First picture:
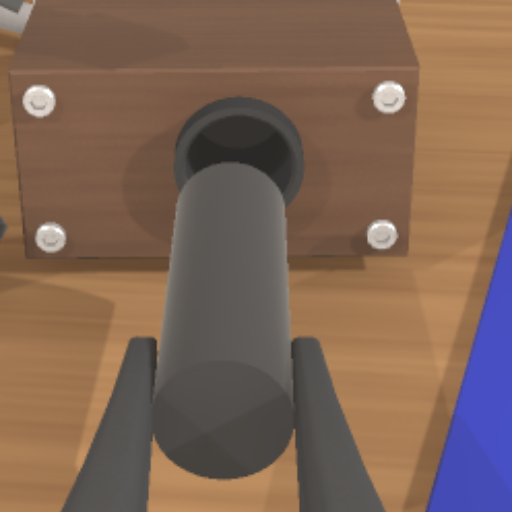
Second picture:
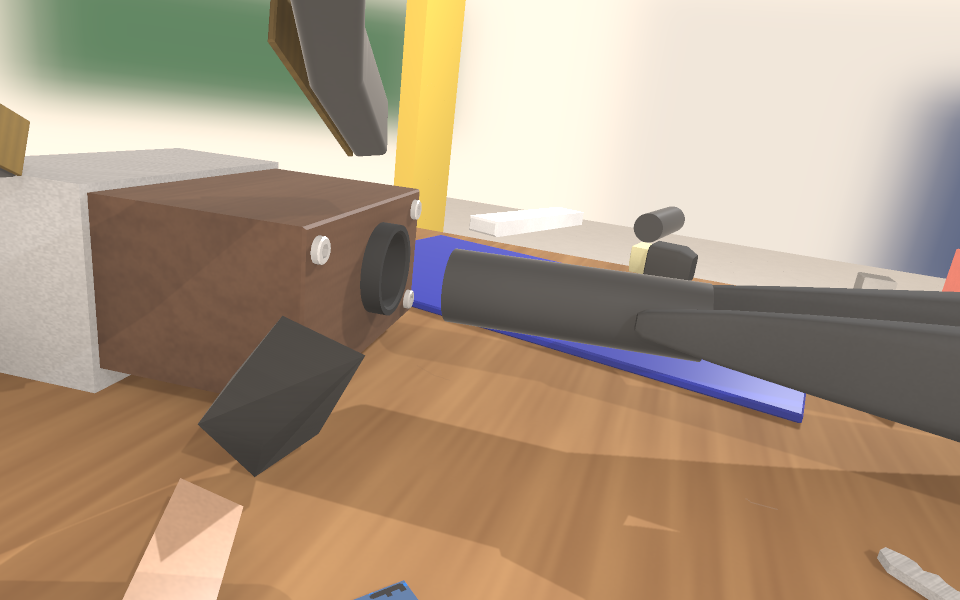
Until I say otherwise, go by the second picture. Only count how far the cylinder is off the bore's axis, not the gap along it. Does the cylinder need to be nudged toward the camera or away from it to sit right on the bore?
Away from it
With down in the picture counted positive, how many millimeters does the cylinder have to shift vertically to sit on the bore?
-1.3 mm
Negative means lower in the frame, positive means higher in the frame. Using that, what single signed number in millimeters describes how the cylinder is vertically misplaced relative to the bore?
-1.3 mm
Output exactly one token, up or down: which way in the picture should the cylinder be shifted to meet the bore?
up
